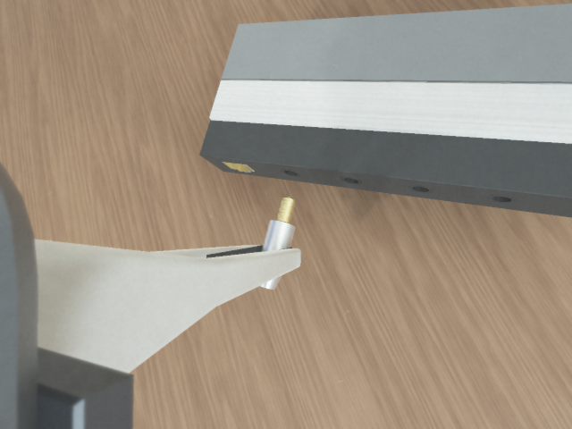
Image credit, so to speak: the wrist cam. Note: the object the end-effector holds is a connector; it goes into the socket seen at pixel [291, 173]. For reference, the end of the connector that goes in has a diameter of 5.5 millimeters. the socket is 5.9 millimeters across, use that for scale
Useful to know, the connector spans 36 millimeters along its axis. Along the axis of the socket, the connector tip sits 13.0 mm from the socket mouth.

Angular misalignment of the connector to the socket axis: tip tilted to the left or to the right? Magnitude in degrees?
0.1 degrees left
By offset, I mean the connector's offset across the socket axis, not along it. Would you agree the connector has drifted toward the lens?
Yes
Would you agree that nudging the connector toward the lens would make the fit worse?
Yes
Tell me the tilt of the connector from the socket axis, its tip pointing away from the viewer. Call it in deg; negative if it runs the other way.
0.4
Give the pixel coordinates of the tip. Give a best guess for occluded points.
(289, 197)
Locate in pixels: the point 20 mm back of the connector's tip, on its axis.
(276, 246)
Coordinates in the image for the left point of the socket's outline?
(284, 171)
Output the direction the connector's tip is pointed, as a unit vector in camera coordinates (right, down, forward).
[0.25, -0.95, 0.17]
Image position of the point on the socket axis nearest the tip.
(283, 201)
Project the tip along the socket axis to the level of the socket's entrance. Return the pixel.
(297, 167)
